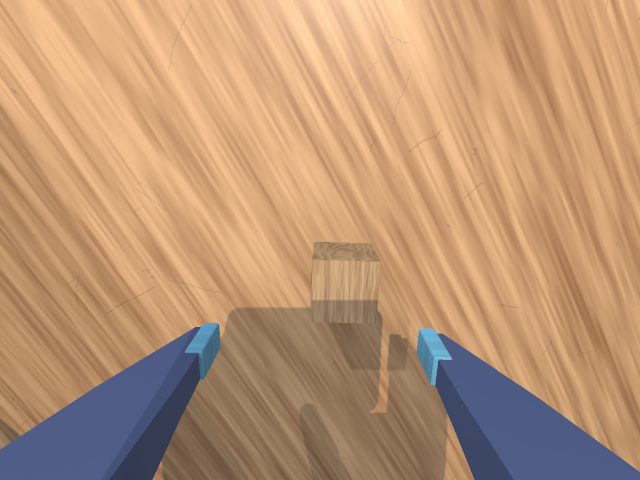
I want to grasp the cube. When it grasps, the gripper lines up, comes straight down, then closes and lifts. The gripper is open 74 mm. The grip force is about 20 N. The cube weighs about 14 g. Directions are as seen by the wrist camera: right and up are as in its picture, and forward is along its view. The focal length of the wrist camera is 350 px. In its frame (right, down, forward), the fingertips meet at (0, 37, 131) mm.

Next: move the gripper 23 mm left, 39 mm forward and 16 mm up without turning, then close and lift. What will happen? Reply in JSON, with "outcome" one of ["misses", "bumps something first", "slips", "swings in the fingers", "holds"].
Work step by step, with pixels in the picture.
Open fingertips: (194, 280) and (346, 284)
Their height above the table: 7 mm
Way in: a finger hits the cube at (362, 292).
Answer: {"outcome": "bumps something first"}
